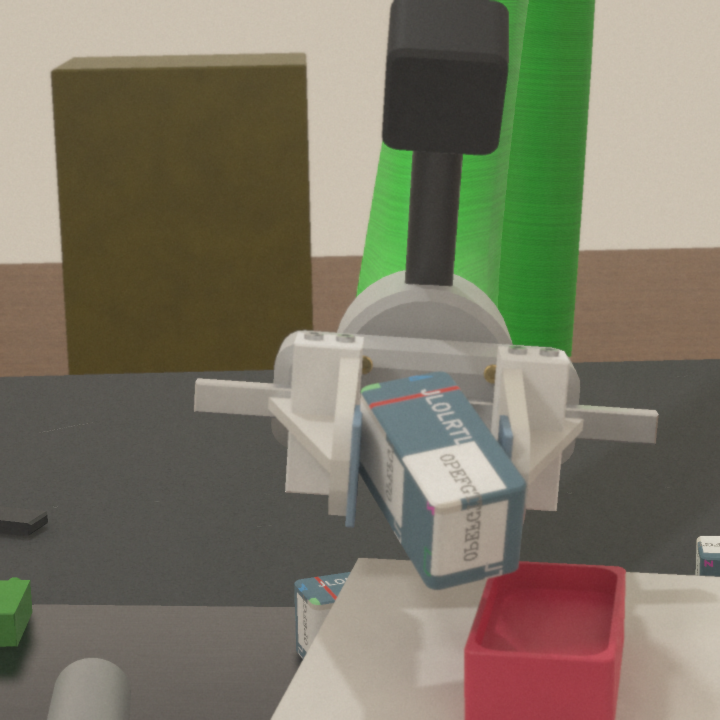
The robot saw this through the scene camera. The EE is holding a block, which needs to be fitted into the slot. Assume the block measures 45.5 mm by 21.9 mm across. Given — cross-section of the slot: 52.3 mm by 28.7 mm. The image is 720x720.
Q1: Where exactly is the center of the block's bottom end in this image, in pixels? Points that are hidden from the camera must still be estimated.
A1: (436,518)

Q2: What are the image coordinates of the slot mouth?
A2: (549,606)

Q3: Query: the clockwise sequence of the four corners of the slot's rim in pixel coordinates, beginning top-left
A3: (499,562), (619,568), (607,657), (471,649)

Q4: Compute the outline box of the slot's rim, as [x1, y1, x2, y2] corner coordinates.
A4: [471, 562, 619, 657]

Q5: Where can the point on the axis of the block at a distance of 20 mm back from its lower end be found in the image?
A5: (440,448)

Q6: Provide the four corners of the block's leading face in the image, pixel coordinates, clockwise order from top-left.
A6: (358,469), (440,452), (519,570), (431,592)

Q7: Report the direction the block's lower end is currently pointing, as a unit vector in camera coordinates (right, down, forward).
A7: [-0.02, 0.82, 0.57]

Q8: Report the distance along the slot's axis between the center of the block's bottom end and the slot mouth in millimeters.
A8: 20 mm

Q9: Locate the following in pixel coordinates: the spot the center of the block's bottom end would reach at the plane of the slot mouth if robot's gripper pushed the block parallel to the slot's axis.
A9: (436,601)

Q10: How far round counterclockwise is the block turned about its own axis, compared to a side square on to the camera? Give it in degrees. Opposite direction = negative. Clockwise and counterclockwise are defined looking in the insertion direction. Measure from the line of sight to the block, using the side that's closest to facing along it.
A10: 24.8

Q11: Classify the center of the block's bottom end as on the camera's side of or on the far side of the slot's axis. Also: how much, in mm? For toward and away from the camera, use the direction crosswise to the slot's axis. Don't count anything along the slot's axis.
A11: Far side, 2 mm

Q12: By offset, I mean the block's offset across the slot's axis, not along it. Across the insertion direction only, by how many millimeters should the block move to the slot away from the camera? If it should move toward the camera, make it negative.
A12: -2 mm

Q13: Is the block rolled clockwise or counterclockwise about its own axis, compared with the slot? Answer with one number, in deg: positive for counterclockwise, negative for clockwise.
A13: 31.6

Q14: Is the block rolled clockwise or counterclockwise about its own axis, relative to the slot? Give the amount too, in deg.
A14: Counterclockwise, 31.6°

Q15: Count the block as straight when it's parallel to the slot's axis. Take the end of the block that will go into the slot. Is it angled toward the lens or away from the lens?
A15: Away from the lens

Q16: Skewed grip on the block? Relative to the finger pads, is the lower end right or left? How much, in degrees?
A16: Right, 1.6°

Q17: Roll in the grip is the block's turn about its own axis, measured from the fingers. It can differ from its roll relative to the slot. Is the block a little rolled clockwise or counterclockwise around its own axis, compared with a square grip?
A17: Counterclockwise
